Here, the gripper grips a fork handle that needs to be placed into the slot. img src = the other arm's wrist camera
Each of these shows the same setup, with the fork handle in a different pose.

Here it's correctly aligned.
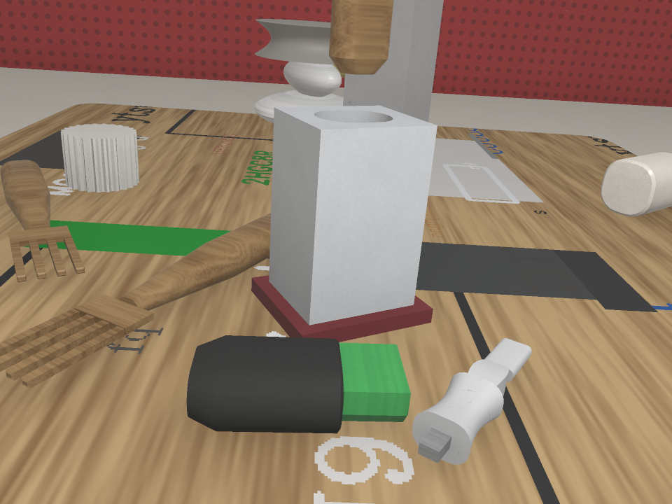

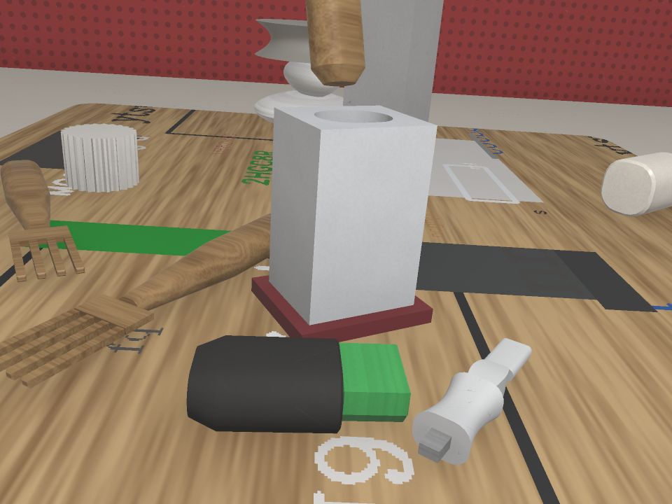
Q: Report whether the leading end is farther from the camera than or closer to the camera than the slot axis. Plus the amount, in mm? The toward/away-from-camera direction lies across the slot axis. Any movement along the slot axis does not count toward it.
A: farther, 0.9 mm

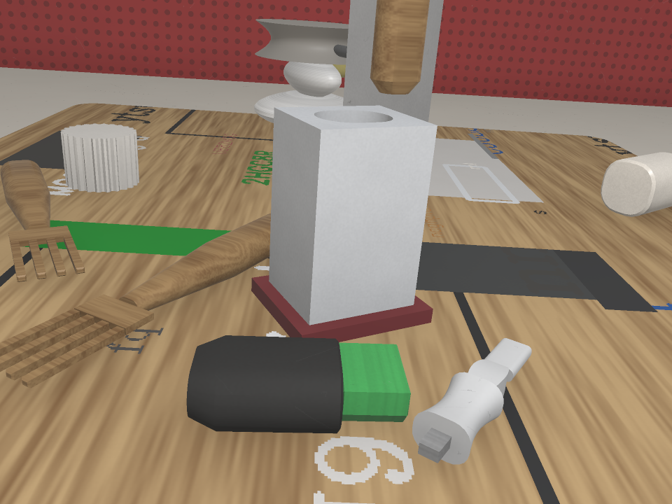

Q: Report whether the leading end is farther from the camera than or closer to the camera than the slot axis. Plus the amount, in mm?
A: farther, 27.8 mm

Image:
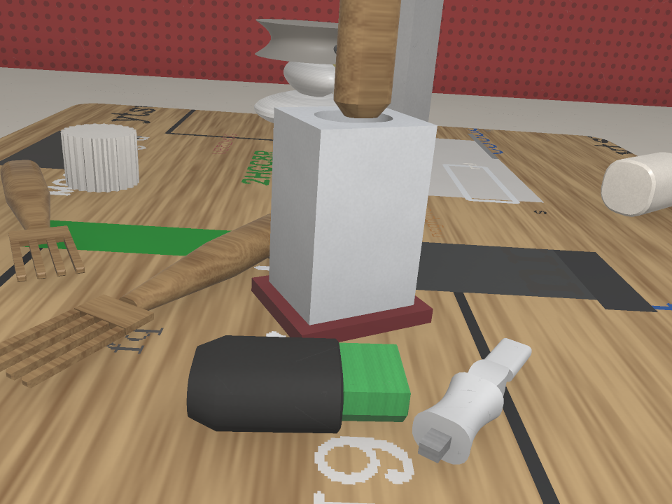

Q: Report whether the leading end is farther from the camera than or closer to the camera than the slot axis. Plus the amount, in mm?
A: farther, 0.2 mm

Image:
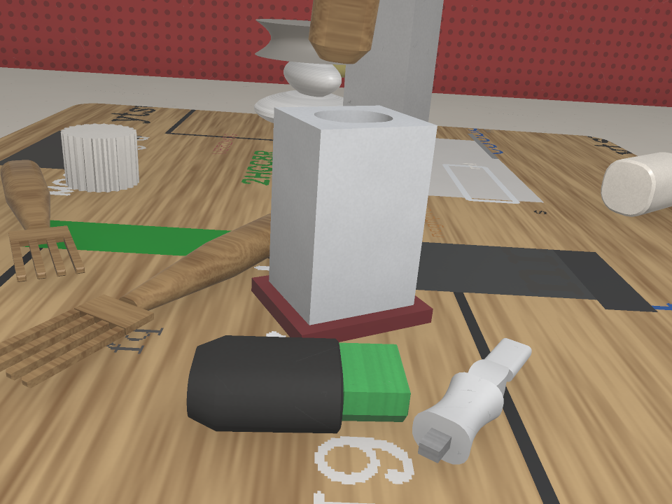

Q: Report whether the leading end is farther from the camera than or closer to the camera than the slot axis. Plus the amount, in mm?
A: closer, 3.1 mm

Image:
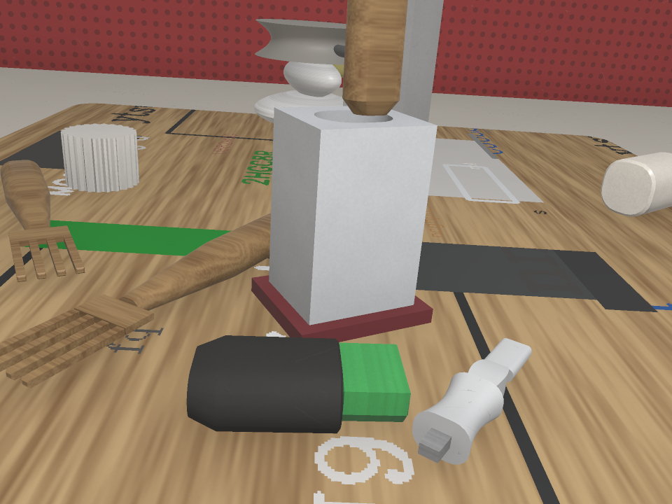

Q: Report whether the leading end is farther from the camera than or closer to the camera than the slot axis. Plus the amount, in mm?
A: farther, 2.7 mm
